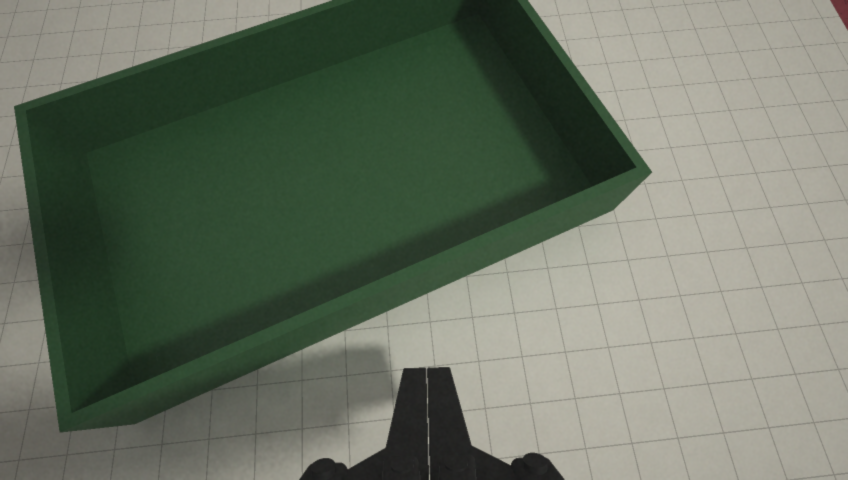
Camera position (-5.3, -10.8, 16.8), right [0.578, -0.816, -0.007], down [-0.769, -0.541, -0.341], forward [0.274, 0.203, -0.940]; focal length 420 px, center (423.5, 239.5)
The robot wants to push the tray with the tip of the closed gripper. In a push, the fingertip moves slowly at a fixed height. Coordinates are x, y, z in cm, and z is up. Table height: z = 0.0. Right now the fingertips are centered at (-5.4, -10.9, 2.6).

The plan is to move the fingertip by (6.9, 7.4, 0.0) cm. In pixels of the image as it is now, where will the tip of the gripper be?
(374, 130)

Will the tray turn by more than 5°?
Yes.

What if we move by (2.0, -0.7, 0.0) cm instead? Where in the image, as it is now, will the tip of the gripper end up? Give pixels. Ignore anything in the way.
(480, 354)
